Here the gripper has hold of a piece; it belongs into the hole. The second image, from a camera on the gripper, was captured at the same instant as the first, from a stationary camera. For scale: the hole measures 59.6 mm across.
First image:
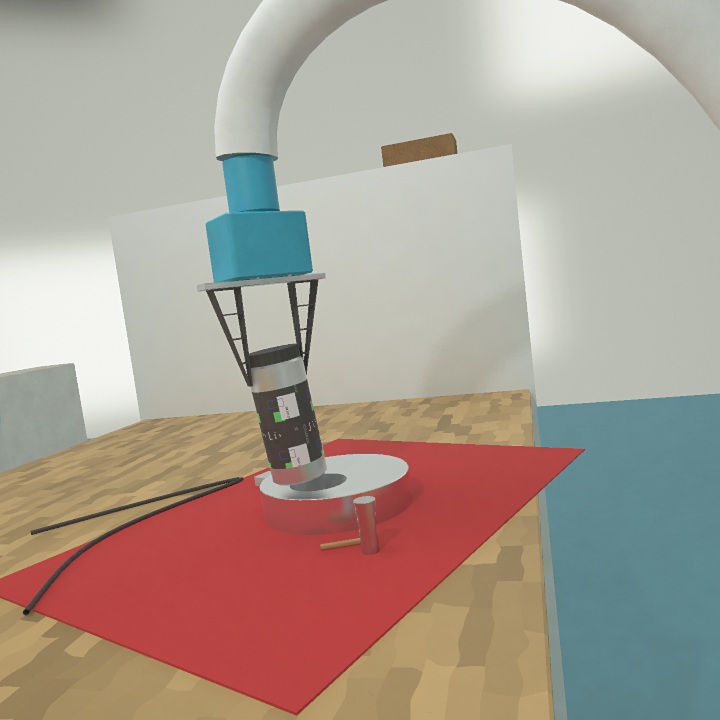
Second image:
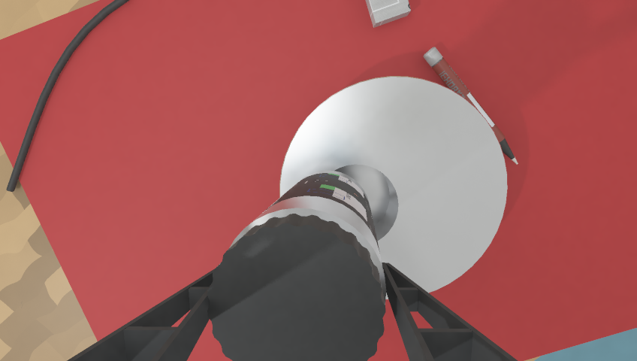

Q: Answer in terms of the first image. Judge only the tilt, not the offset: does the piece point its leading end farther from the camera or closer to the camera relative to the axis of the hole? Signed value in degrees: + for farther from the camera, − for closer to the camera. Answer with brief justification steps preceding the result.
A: If it were straight, the piece would be seen about 75° from end-on
It's seen about 74° from end-on
Its tail end leans 75 - 74 = 1° closer to the camera, so its leading end points farther from the camera
Answer: 1
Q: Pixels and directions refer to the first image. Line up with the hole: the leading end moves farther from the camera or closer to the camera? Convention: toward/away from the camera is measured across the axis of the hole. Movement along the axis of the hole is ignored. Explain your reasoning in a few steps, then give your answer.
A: The first image: leading end at (300, 475), hole at (318, 482)
The second image: leading end at (328, 211), hole at (355, 206)
Let g be the gap along the axis, d the offset away from the first image's camera, and s the offset to the right in the first image
s ≈ -17.1 mm
In the first image it looks 8.8 mm out along the axis: 0.96 g + 0.28 d = 8.8
In the second image it looks -18.6 mm across the axis (right is positive): 0.77 d + 0.64 s = -18.6
Solving: g = 12.1 mm, d = -9.9 mm
Answer: Farther
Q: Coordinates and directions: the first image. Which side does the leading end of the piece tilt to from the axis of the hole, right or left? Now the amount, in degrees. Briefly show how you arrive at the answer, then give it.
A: Leading end at (300, 475)
50 mm back along its center line: (289, 428)
If it were straight, that would be at (293, 427)
The difference has a component of 4.4 px left
At about 1.0 px/mm, that's 4.4 / 1.0 = 4.4 mm
Its tail end leans asin(4.4 / 50) = 5° that way, so its leading end points right
Answer: Right, 5°
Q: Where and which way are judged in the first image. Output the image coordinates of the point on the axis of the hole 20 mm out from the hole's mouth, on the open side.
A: (315, 463)
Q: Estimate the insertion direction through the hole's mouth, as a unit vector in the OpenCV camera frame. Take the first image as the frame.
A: [0.12, 0.99, 0.10]
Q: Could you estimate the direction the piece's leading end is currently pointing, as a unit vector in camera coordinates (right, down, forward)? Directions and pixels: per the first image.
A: [0.21, 0.97, 0.13]
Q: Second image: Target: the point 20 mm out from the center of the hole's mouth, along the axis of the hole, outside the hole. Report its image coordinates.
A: (358, 213)
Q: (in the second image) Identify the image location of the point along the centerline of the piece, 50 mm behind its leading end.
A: (320, 232)
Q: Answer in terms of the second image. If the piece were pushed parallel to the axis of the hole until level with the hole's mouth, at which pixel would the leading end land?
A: (327, 207)
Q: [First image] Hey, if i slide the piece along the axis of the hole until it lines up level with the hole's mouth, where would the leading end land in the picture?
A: (302, 487)
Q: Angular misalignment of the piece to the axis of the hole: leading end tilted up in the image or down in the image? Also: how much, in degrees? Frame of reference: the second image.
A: Down, 1°
